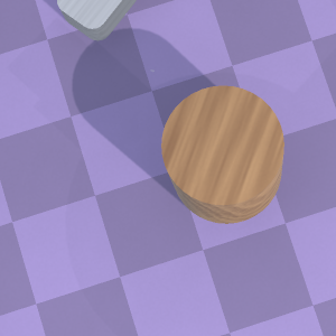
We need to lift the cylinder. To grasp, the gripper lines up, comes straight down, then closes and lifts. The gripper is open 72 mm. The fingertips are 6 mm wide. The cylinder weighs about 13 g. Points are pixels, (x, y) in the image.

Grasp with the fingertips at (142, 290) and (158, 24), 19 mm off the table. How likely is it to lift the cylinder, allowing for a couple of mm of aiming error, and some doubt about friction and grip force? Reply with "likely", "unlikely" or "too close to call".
unlikely
